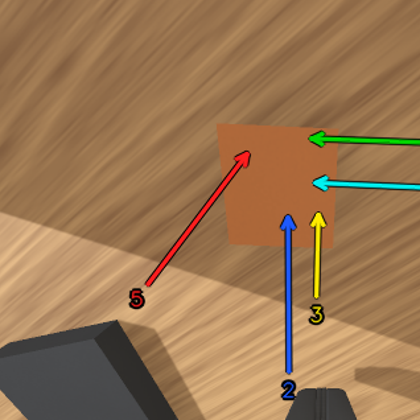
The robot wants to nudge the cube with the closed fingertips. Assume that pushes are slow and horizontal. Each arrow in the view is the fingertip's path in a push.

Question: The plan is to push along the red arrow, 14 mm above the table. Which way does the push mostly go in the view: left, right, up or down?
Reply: up

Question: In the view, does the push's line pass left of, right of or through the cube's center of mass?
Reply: Left of it

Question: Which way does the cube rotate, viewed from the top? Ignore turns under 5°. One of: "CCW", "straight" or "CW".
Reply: CW
